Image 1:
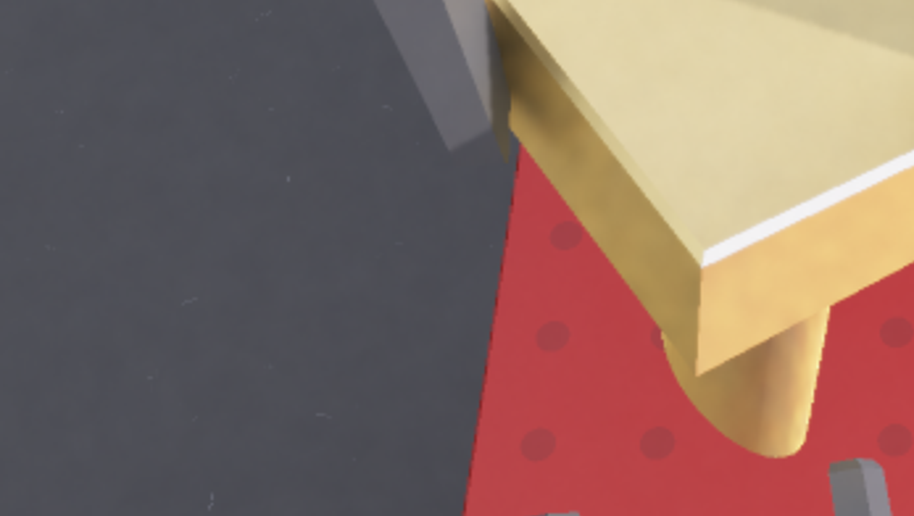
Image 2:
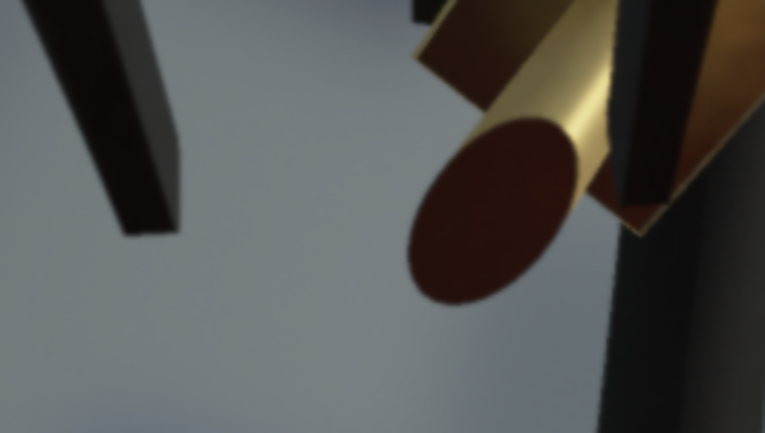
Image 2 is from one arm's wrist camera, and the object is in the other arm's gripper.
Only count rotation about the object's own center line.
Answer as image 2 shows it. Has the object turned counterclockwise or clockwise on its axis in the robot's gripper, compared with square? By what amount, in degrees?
31 degrees clockwise
